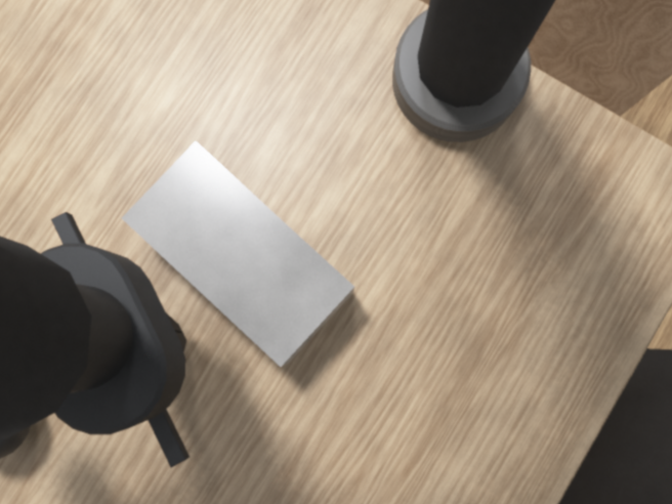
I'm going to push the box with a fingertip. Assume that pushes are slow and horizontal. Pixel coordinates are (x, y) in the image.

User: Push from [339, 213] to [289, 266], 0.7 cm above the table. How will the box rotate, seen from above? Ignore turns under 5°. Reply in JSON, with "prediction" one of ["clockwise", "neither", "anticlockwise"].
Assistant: {"prediction": "clockwise"}
